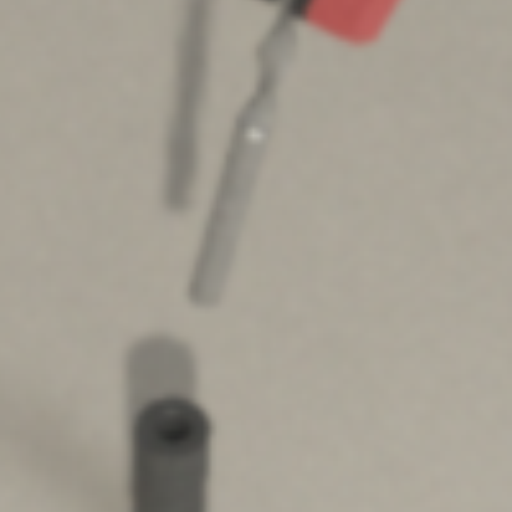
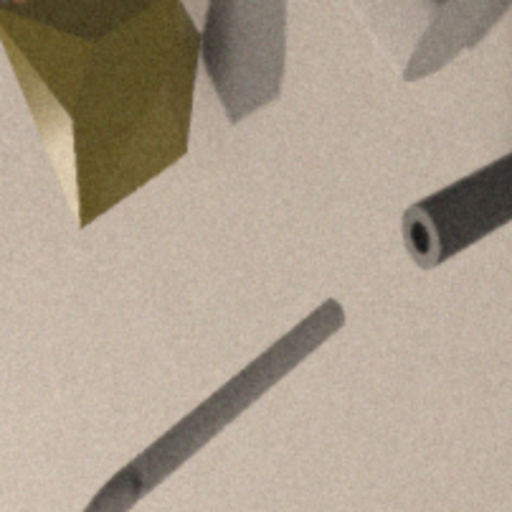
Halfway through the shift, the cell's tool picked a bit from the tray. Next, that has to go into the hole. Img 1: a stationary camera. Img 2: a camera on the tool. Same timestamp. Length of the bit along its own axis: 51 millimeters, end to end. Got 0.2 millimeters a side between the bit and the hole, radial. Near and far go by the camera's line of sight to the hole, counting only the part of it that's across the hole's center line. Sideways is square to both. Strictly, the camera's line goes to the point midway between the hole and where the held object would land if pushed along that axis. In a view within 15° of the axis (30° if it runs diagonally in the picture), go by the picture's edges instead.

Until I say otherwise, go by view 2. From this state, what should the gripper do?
Tilt the bit's back end 9° up in the image, pivoting on its leading end. Shift the bit 2 mm up in the image and 3 mm farther from the camera. Then slide it straight in.
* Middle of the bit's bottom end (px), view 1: (203, 297)
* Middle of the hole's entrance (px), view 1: (172, 426)
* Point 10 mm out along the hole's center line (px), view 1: (175, 358)
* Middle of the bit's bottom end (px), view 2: (337, 310)
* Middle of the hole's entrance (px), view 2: (420, 237)
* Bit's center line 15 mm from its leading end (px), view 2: (212, 415)
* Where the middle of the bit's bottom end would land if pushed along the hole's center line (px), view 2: (442, 248)
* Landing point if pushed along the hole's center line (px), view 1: (198, 400)
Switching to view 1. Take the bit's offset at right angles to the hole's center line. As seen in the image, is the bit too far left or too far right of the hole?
Too far right
